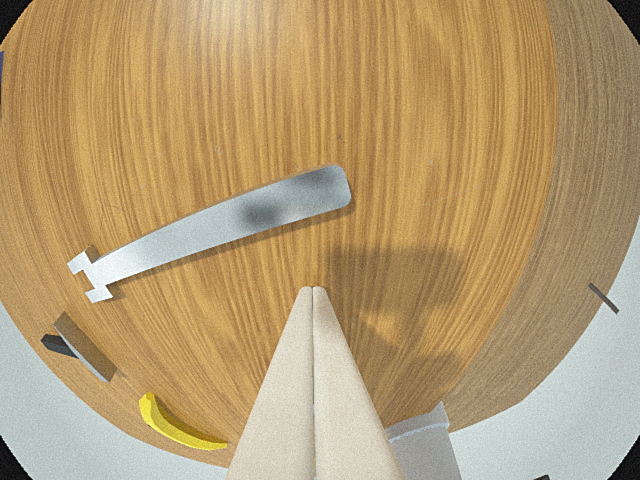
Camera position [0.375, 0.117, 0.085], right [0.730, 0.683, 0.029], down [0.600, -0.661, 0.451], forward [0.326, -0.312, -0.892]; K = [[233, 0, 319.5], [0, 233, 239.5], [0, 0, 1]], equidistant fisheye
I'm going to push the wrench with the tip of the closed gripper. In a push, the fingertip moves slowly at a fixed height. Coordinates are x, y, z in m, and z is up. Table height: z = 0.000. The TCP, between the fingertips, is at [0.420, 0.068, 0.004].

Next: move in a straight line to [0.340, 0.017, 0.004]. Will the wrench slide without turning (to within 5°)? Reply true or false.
true

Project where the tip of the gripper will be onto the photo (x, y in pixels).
[130, 257]

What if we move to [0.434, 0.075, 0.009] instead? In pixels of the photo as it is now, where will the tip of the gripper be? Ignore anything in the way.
[347, 305]

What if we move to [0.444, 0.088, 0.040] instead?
[402, 356]

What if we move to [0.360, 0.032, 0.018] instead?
[152, 280]
